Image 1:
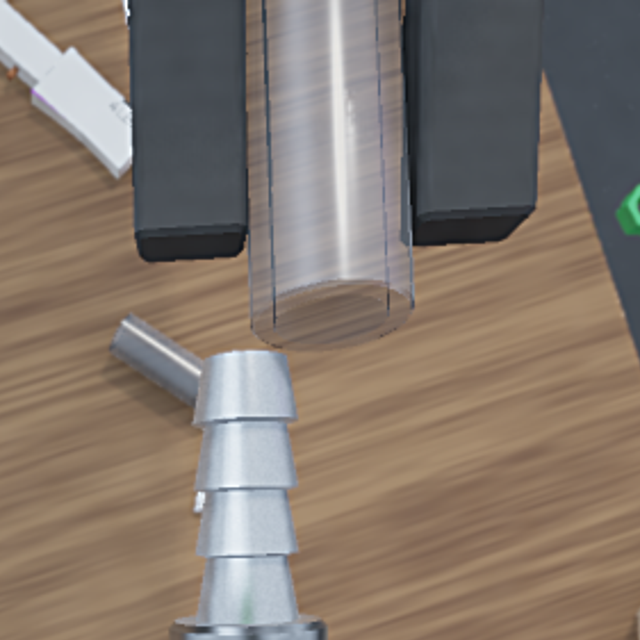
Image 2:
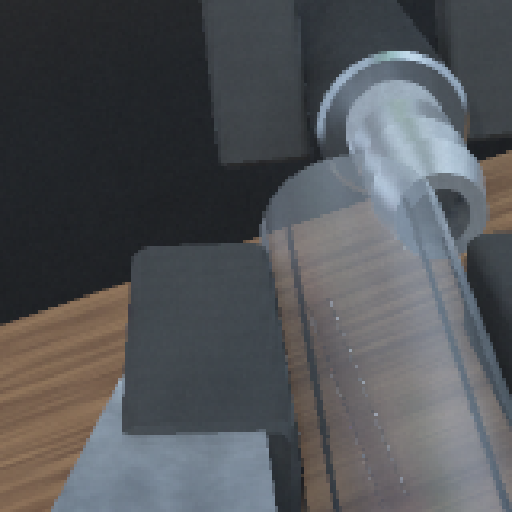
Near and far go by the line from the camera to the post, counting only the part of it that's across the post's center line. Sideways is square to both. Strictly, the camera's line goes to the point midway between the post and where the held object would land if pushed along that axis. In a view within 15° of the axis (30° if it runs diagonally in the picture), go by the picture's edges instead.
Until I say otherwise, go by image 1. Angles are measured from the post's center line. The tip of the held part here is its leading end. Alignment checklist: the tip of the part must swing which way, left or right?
left
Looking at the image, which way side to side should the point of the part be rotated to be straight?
Left
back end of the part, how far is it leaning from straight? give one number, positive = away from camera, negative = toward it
+11°
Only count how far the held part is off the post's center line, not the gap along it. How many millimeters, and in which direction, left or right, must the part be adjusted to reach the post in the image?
7.2 mm, left
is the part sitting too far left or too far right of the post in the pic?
too far right
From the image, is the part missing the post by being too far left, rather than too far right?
No
